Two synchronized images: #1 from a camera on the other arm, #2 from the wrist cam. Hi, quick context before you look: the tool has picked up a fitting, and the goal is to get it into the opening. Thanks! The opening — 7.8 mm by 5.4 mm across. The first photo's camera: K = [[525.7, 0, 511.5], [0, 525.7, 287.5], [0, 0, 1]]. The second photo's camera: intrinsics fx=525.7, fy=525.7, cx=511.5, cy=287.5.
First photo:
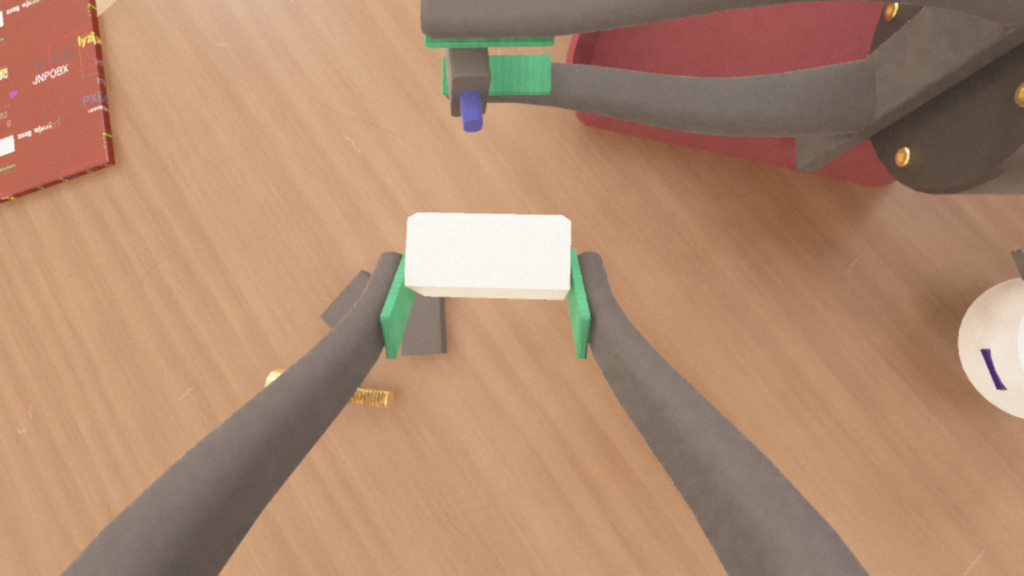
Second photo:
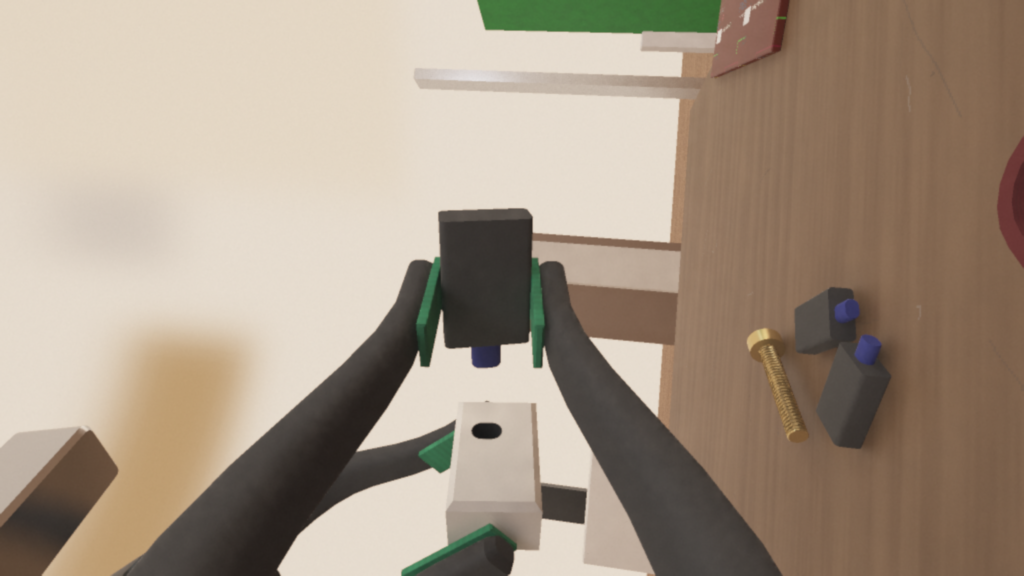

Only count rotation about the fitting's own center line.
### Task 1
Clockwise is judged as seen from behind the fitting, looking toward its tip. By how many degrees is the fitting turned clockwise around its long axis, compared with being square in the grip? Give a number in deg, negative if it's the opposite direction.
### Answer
-10
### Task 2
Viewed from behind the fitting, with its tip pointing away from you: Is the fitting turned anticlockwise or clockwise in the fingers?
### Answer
Anticlockwise
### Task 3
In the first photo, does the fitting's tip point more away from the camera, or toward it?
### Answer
Toward
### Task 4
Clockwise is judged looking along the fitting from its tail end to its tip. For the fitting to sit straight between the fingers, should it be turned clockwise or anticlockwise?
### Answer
Clockwise
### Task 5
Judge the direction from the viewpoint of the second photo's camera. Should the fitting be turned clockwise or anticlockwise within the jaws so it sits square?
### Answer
Clockwise
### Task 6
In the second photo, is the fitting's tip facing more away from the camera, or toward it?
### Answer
Away
